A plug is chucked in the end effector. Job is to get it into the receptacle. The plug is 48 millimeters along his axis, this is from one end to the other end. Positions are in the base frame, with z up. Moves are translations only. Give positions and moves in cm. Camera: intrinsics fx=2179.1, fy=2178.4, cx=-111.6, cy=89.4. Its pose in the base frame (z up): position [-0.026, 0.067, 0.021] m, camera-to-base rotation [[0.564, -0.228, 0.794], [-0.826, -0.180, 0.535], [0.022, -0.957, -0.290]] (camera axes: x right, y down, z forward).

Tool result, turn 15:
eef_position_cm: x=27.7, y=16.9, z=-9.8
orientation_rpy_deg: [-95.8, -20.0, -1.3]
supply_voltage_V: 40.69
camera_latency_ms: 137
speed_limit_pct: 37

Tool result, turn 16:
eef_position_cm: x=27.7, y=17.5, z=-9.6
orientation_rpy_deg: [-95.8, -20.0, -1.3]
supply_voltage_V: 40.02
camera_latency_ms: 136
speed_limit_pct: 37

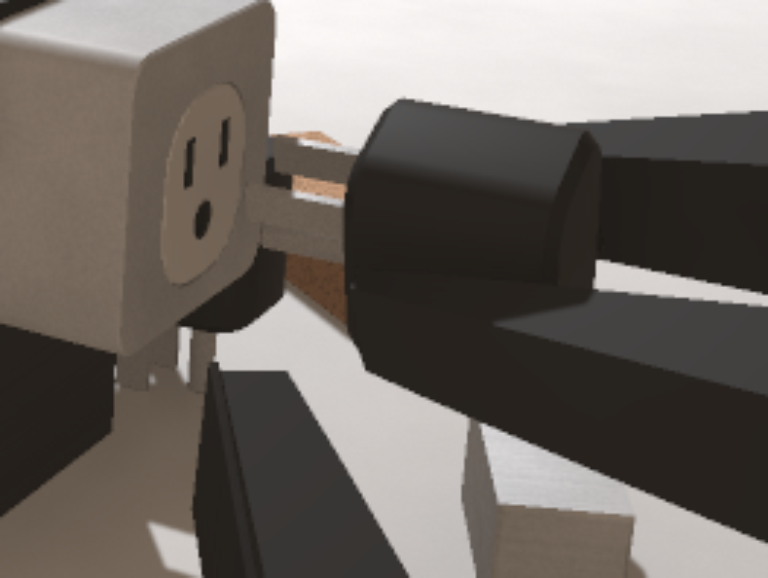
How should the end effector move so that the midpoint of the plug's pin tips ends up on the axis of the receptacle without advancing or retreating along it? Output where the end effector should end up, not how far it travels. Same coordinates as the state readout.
x=27.3, y=17.5, z=-9.4
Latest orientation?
[-95.8, -20.0, -1.3]
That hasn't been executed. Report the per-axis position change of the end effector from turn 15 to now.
x=0.0, y=0.6, z=0.2
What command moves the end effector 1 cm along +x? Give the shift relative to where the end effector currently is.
x=1.0, y=0.0, z=0.0
